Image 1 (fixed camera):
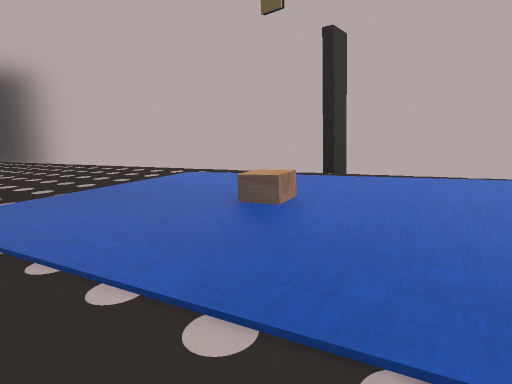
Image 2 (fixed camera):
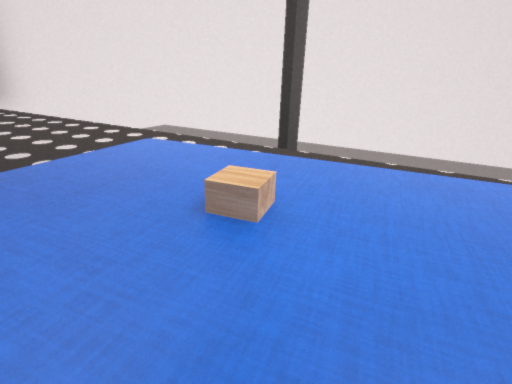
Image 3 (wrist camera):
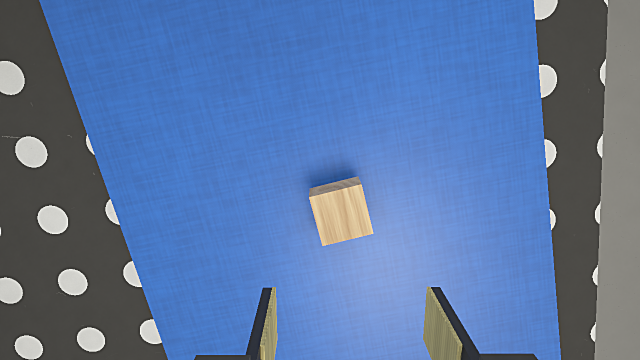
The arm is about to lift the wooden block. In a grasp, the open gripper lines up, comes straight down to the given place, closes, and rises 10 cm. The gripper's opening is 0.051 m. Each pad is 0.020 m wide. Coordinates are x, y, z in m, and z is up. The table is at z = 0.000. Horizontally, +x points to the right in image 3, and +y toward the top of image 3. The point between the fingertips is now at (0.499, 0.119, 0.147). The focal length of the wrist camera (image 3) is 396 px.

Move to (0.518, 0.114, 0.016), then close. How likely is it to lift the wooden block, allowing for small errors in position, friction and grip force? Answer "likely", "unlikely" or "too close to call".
unlikely

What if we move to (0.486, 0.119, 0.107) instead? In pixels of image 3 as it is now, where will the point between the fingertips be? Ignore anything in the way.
(313, 262)

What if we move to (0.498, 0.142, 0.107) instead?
(341, 211)

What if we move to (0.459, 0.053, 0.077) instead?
(266, 346)
